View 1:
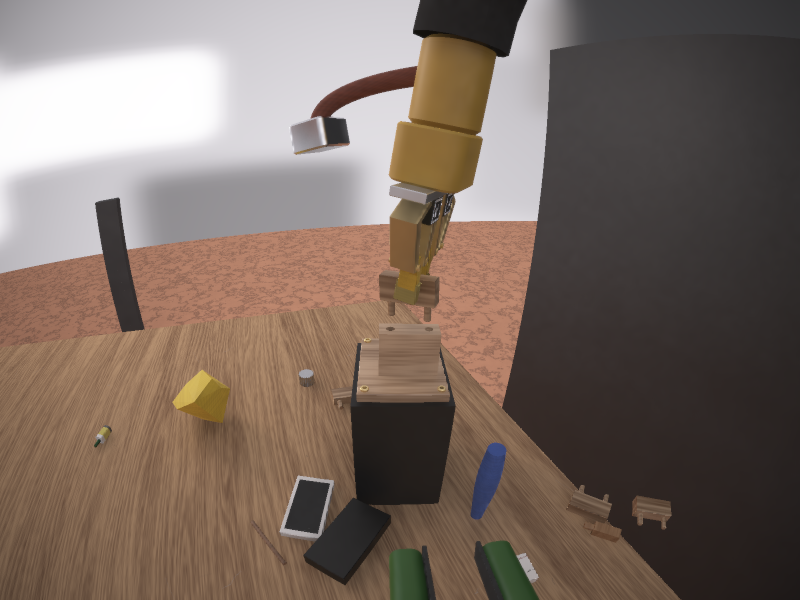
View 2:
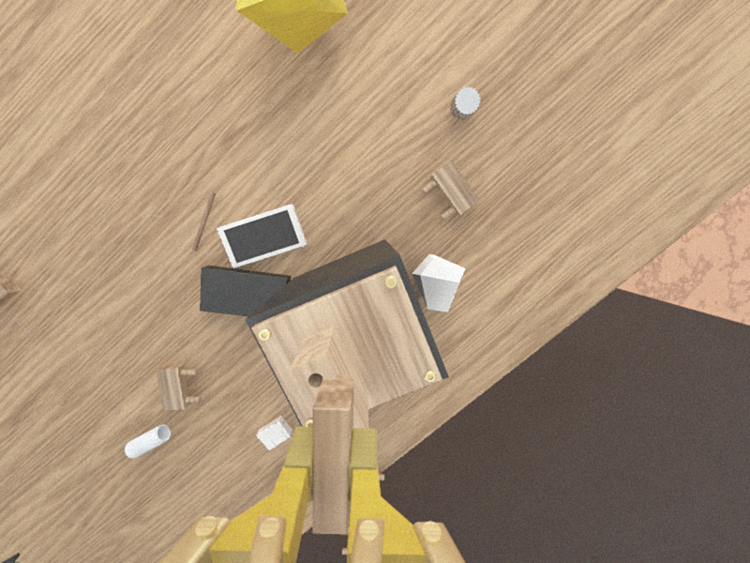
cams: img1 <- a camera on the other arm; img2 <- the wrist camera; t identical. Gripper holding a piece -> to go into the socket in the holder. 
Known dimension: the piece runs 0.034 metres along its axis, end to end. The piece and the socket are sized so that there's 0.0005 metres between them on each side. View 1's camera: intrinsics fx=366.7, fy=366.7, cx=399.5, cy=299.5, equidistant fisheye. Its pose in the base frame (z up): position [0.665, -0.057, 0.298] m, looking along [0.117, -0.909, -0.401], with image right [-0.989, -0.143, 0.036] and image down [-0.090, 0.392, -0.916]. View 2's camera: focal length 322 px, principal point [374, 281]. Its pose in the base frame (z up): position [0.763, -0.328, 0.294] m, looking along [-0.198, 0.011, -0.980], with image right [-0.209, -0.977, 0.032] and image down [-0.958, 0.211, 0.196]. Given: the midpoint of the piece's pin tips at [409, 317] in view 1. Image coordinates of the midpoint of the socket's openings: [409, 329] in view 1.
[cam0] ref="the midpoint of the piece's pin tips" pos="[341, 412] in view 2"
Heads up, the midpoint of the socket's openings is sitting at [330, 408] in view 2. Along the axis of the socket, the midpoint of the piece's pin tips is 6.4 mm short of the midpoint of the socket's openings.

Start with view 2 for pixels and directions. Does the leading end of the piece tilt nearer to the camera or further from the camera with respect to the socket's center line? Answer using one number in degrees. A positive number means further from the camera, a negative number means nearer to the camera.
2
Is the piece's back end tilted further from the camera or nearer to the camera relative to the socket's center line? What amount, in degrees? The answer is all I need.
nearer, 2°
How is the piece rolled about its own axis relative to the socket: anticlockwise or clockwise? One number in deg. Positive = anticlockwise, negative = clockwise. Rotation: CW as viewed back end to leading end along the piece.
-24
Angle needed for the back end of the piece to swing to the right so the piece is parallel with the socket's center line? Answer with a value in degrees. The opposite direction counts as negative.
2
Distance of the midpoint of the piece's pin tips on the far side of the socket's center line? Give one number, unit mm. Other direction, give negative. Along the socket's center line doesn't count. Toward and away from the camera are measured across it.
-3
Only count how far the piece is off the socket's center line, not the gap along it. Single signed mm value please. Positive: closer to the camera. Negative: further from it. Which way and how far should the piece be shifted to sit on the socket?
-3
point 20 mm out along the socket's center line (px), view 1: [411, 304]
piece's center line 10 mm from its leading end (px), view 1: [409, 305]
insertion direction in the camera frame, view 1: [-0.04, 0.92, 0.40]
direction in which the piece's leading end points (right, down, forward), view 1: [0.02, 0.91, 0.41]
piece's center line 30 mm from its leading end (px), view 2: [332, 465]
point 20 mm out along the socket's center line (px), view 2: [324, 440]
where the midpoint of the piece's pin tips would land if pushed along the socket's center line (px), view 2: [342, 403]
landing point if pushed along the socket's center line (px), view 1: [408, 325]
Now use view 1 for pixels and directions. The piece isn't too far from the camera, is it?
Yes, it is.
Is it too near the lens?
No
